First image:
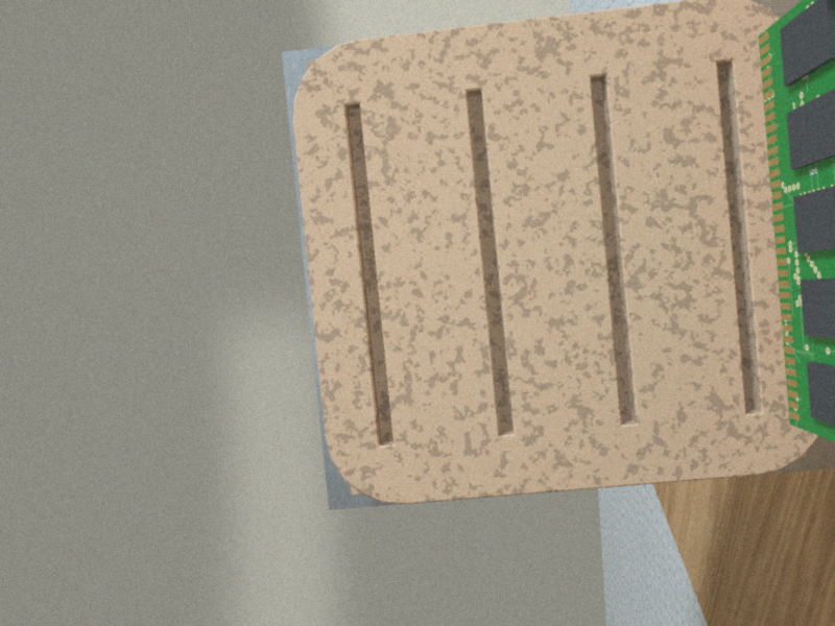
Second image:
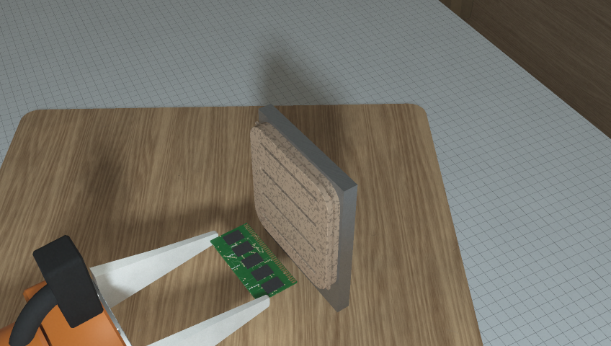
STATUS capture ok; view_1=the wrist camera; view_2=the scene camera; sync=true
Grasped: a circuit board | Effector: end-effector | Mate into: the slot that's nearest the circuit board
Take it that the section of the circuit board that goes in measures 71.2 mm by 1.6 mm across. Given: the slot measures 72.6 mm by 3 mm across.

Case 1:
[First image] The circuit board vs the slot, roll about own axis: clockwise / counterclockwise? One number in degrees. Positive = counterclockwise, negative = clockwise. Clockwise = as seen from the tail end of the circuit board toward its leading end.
0
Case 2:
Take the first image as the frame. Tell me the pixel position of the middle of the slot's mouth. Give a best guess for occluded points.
(740, 238)
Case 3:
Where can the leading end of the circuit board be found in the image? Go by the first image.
(778, 231)
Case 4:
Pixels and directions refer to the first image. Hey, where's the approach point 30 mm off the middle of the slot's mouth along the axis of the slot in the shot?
(819, 223)
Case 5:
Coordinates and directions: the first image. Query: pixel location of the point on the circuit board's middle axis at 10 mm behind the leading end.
(806, 226)
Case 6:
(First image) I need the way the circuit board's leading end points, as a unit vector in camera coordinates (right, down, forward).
[0.05, -0.04, 1.00]
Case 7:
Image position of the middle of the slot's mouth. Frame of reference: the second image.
(288, 242)
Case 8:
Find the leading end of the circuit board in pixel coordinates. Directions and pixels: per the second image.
(271, 251)
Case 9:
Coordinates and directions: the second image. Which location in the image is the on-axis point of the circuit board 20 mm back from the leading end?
(248, 263)
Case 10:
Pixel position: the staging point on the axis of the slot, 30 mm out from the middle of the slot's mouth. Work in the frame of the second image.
(254, 259)
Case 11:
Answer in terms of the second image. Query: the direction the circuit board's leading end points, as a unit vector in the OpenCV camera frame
[0.82, -0.39, 0.42]
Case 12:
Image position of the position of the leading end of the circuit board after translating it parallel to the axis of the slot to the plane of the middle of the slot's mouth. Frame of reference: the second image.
(288, 242)
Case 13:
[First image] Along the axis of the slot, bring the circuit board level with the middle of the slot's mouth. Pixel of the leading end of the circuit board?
(742, 238)
